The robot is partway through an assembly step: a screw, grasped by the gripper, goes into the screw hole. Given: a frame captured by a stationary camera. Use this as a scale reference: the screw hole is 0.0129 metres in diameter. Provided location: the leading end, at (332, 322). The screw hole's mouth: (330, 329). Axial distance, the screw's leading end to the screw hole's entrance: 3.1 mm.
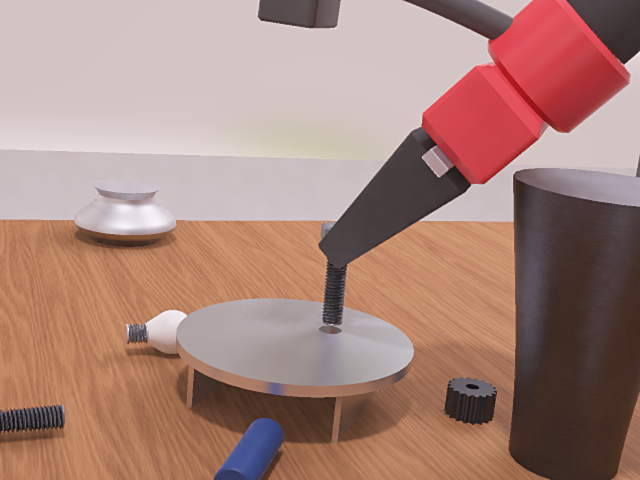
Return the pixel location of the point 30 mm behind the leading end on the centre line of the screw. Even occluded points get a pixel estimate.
(336, 271)

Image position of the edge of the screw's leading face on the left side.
(321, 321)

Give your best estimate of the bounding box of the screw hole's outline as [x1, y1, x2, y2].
[318, 325, 341, 334]

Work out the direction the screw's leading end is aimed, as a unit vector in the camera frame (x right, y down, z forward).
[-0.08, 0.97, 0.23]

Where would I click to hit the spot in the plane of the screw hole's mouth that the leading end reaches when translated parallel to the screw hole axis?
(331, 327)

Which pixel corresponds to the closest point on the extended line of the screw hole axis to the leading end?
(330, 324)

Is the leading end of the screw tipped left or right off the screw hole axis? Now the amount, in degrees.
right, 1 degree

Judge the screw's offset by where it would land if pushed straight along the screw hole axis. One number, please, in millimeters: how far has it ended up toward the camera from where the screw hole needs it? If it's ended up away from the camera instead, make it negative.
-3.5 mm

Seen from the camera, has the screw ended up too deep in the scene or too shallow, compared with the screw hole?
Too deep
